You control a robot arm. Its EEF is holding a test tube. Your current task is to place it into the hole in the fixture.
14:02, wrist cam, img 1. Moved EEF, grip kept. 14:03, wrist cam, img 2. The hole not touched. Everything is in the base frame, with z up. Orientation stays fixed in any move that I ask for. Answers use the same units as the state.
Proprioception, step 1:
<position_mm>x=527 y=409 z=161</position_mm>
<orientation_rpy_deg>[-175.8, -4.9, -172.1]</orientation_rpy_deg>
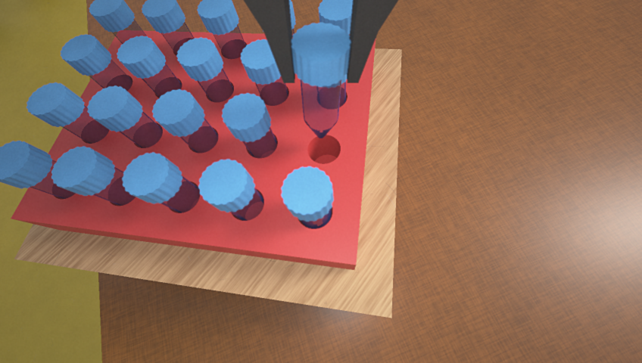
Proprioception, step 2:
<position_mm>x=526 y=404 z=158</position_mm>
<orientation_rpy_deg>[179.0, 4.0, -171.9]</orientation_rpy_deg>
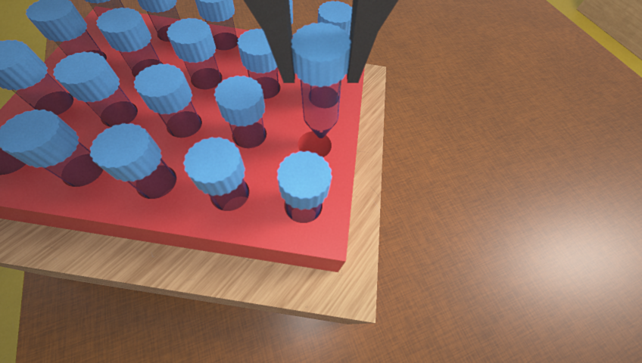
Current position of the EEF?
x=526 y=404 z=158
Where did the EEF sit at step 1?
x=527 y=409 z=161
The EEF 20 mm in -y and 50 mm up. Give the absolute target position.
x=526 y=384 z=208
